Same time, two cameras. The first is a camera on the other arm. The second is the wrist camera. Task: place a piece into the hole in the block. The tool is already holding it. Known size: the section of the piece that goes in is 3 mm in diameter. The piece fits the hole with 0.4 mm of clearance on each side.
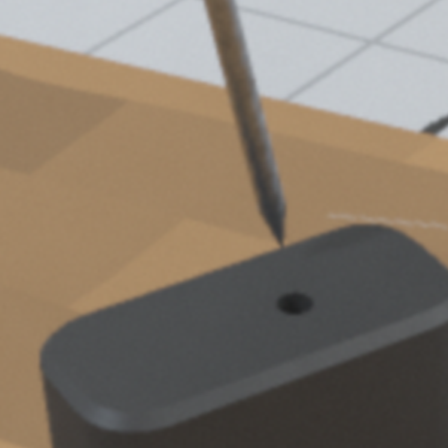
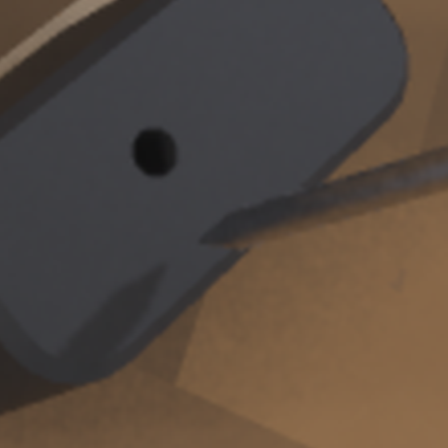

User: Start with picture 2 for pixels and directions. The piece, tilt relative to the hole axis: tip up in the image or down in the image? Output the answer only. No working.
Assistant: up
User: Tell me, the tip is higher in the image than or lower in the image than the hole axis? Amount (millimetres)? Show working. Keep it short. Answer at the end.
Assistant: Tip at (200, 241), hole at (155, 152)
Gap along the axis ≈ 2.1 mm
Pushed straight in, it lands at (187, 246)
Its miss has a component of 99.1 px down in the image
Scale that way ≈ 13.24 px/mm
Offset = 99.1 / 13.24 = 7.5 mm
Final answer: 7.5 mm lower
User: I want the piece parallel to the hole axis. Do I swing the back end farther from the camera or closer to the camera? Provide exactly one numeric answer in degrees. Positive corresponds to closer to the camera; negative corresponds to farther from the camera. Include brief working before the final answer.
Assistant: If it were straight, the piece would be seen about 30° from end-on
It's seen about 41° from end-on
Its back end leans 41 - 30 = 11° farther from the camera, so its tip points closer to the camera
Final answer: 11
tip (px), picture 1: (281, 245)
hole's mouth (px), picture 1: (294, 303)
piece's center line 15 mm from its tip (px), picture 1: (248, 116)
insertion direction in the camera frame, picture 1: [-0.01, 0.70, 0.71]
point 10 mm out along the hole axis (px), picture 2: (219, 121)
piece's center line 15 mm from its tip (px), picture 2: (335, 201)
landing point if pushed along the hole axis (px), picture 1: (282, 262)
